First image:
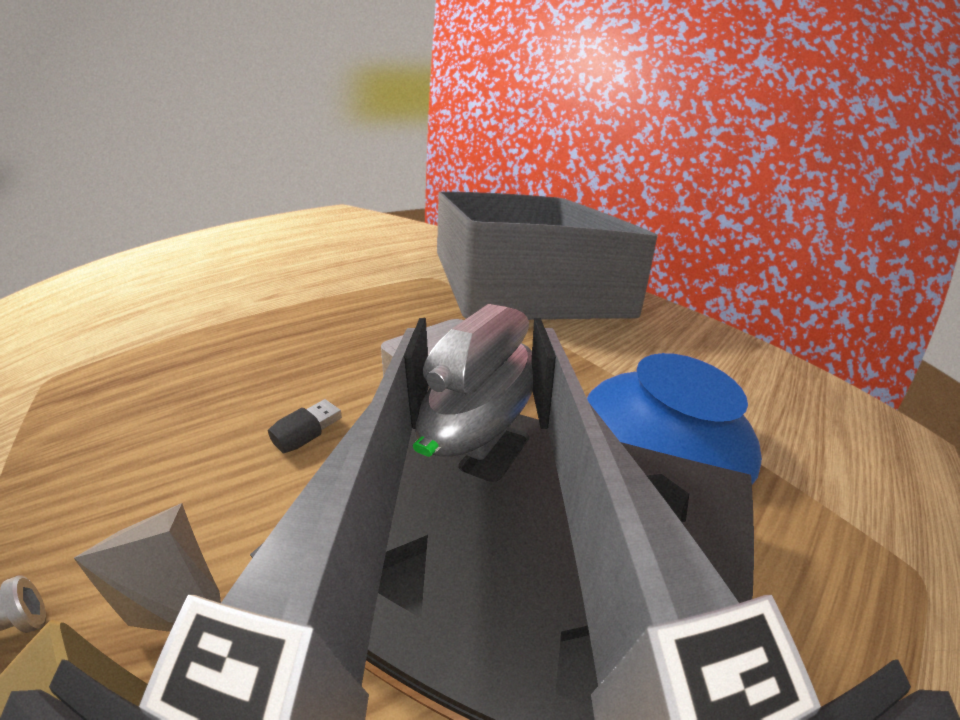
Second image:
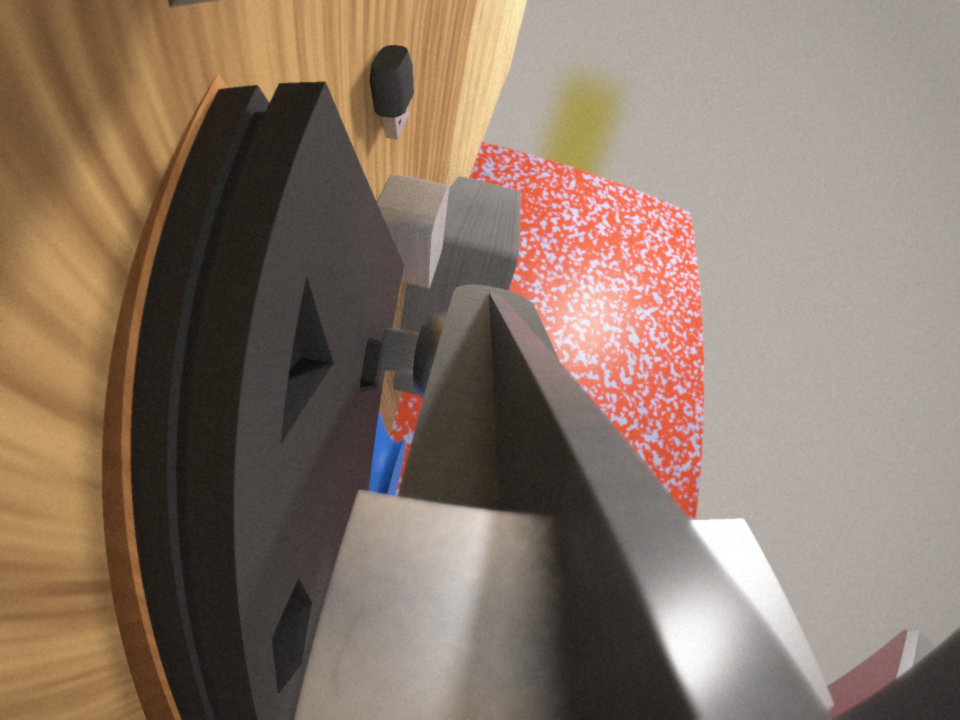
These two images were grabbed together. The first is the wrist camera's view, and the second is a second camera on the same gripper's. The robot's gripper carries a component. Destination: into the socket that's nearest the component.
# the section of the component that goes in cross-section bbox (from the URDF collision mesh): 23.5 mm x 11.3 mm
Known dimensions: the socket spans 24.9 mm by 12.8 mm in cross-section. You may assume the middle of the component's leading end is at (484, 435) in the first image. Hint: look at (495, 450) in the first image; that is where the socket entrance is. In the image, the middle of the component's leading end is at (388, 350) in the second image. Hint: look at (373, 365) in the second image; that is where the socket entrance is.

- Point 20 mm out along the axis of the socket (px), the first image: (496, 399)
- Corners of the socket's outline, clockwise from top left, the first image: (495, 424), (528, 434), (495, 481), (458, 467)
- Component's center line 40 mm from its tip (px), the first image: (481, 321)
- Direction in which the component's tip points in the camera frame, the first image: [0.03, 0.88, 0.48]
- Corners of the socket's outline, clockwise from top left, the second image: (367, 340), (384, 346), (377, 385), (359, 389)
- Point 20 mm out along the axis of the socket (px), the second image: (441, 376)
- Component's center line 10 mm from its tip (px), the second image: (421, 355)
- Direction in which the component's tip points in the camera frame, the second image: [-0.99, -0.16, -0.05]
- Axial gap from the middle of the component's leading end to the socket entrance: 3.4 mm
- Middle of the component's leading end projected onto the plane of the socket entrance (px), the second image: (377, 348)
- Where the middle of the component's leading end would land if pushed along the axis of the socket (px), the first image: (484, 443)
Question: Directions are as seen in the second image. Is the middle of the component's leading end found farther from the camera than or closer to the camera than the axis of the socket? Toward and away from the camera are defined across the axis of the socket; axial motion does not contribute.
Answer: Farther
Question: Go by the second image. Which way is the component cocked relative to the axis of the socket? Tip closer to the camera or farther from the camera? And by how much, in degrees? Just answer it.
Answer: Farther, 1°
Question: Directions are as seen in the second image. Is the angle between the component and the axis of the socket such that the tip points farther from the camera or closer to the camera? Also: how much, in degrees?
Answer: Farther, 1°
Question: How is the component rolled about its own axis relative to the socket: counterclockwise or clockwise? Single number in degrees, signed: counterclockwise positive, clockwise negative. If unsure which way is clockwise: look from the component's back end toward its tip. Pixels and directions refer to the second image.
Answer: 0
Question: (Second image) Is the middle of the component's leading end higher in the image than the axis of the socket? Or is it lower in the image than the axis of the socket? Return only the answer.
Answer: Higher
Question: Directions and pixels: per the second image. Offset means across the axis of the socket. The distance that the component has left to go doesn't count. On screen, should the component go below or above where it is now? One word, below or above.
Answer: below
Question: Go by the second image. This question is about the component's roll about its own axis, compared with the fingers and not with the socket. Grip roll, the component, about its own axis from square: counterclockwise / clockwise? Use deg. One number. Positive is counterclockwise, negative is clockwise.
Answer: -29
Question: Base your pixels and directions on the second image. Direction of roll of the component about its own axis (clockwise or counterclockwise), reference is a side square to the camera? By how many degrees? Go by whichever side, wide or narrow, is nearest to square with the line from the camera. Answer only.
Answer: Clockwise, 2°
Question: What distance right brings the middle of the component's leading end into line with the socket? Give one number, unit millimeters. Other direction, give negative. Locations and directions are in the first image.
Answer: 3.7
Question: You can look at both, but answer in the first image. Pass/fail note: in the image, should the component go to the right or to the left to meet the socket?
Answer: To the right
